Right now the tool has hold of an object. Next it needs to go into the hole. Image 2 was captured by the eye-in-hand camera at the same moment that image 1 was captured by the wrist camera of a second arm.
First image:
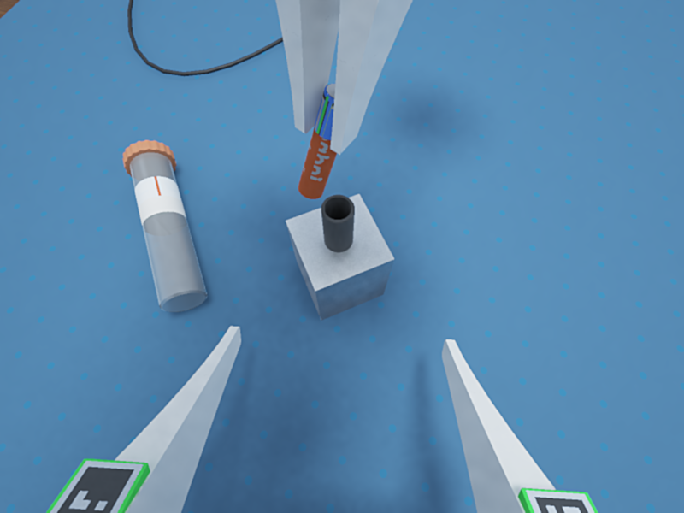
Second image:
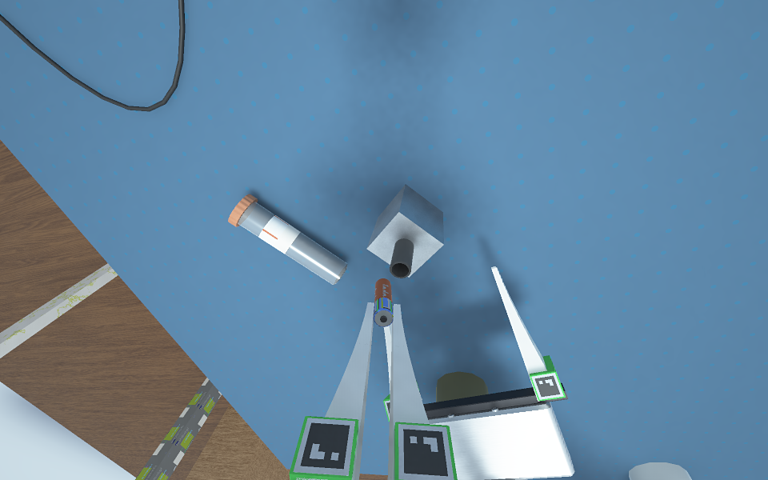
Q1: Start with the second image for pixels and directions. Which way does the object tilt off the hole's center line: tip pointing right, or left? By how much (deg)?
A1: 6° left
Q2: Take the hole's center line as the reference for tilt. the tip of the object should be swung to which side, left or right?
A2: right
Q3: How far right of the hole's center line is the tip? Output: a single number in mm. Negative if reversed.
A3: -9.2
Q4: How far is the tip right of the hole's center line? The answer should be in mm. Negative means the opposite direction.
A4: -9.2
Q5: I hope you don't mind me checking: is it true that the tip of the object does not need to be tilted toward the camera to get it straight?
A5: No
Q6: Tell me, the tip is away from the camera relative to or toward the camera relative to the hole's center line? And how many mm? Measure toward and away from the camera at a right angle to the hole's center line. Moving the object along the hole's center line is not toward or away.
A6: 6.2 mm away
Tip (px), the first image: (310, 190)
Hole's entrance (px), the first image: (337, 208)
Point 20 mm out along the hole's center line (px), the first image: (337, 180)
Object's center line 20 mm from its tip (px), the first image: (322, 152)
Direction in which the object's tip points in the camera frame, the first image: [-0.29, 0.56, 0.78]
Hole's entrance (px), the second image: (400, 270)
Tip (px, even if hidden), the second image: (383, 285)
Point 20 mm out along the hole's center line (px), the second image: (396, 289)
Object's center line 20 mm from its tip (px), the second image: (383, 298)
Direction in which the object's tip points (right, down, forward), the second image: [-0.01, -0.25, 0.97]
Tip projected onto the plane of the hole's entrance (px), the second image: (385, 274)
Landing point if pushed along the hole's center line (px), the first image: (312, 206)
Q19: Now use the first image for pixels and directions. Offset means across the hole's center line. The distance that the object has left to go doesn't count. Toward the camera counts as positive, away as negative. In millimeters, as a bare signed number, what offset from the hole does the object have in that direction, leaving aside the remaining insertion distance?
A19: -2.0
